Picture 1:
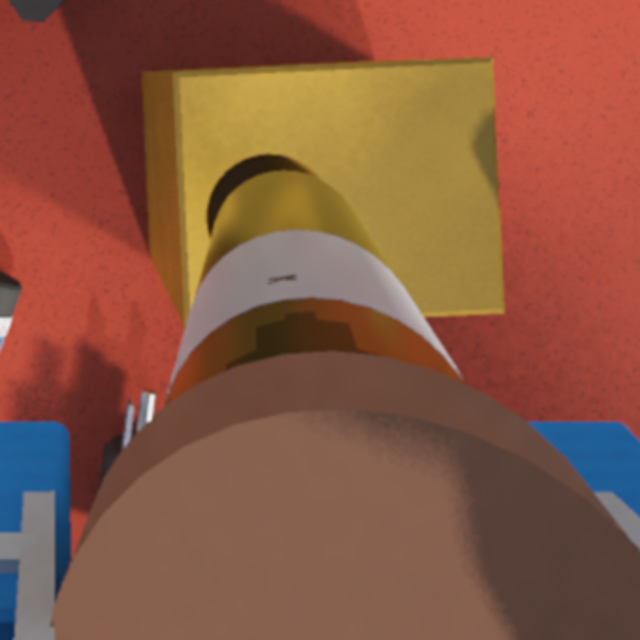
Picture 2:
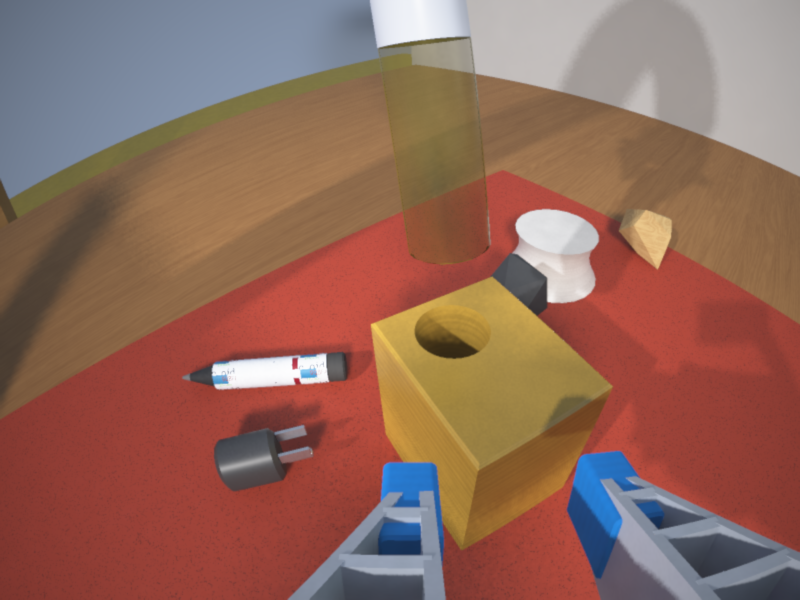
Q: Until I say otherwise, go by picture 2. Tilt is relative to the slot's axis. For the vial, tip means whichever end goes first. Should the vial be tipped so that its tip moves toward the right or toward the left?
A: Its tip should move toward the left.
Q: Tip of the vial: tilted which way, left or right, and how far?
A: 7° to the right
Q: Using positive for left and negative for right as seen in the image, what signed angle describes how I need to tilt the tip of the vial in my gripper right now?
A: 7°
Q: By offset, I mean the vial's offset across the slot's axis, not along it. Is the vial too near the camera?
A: No
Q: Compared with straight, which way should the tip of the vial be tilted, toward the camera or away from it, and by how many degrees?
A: Away from the camera, 10°
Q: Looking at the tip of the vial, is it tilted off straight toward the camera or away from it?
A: Toward
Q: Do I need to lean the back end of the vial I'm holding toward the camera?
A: Yes.
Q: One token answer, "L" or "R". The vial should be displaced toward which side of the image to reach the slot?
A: R
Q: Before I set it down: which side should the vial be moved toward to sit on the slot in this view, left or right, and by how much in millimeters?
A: Right, 1.9 millimeters
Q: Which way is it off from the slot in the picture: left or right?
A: Left
